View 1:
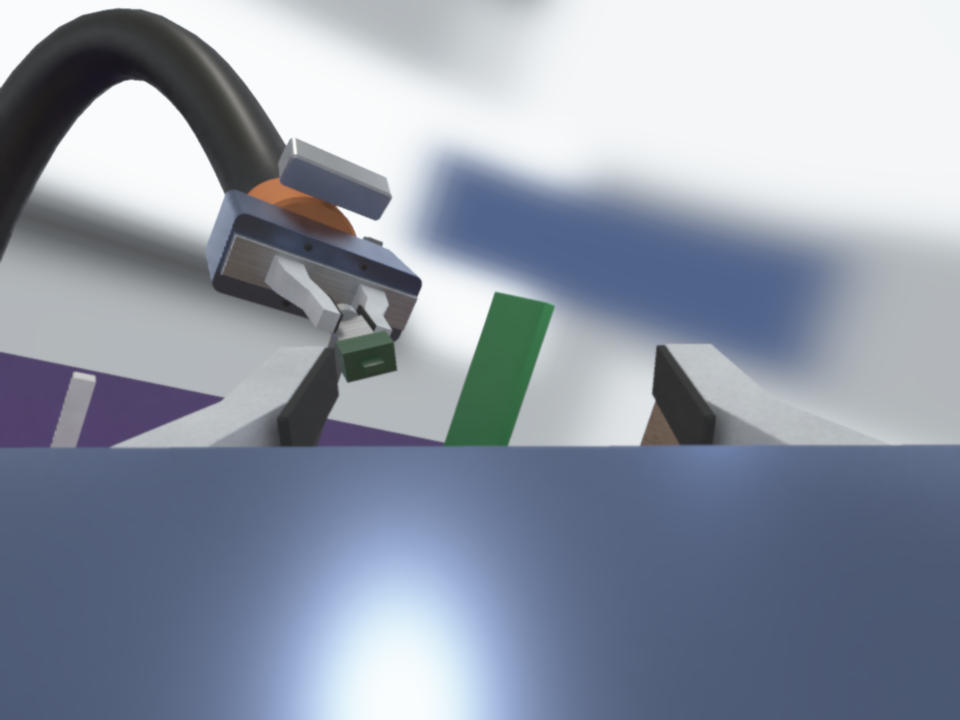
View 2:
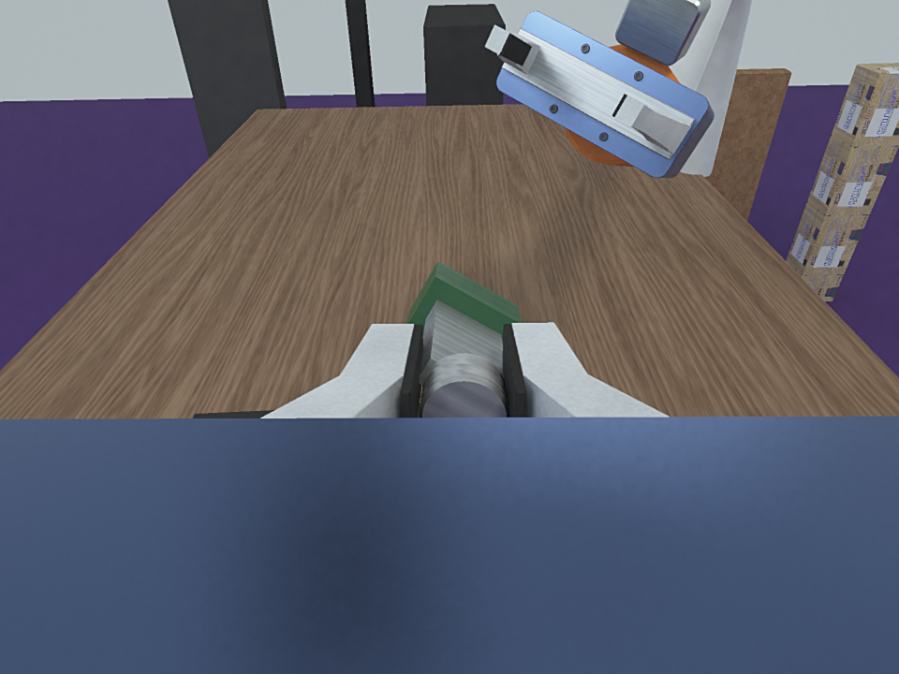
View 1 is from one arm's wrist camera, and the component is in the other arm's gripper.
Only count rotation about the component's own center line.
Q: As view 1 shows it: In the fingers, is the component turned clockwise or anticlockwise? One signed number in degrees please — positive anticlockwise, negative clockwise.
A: 30
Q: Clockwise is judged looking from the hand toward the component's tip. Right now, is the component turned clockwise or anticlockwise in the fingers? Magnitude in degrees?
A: 30 deg clockwise
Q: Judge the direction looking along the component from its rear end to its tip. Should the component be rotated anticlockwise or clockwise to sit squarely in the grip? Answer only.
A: anticlockwise
